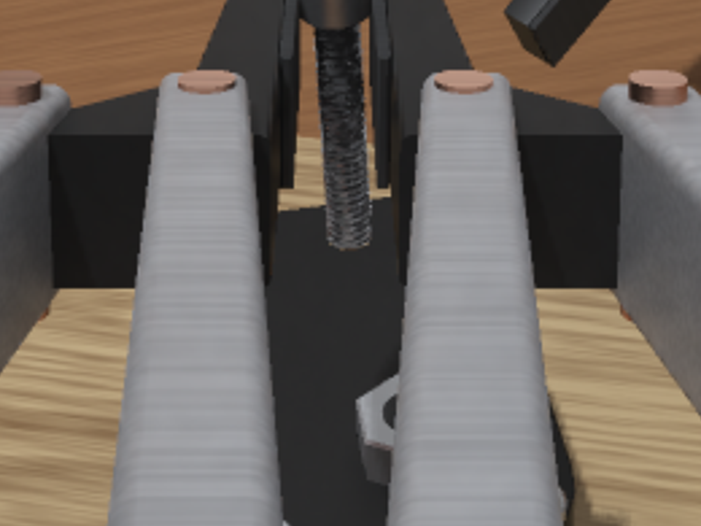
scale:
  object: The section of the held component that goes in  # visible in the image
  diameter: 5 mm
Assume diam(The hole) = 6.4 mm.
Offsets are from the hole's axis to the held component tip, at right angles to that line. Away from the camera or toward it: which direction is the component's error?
Toward the camera.

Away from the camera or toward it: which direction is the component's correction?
Away from the camera.

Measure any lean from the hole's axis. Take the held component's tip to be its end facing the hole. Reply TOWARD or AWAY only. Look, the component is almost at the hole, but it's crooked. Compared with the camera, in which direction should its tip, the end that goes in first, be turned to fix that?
AWAY

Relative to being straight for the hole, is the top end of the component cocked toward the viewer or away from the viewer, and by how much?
Away from the viewer, 4°

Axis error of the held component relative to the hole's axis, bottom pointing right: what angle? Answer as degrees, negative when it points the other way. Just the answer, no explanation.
0
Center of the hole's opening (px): (408, 412)
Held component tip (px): (349, 237)
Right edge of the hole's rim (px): (435, 411)
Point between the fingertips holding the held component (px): (335, 22)
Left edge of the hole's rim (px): (382, 413)
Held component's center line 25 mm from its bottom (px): (337, 43)
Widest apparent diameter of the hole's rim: 53 px
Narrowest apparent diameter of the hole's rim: 41 px
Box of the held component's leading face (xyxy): [327, 223, 371, 251]
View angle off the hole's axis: 42 degrees
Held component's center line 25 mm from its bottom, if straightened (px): (339, 52)
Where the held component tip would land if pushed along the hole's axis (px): (360, 421)
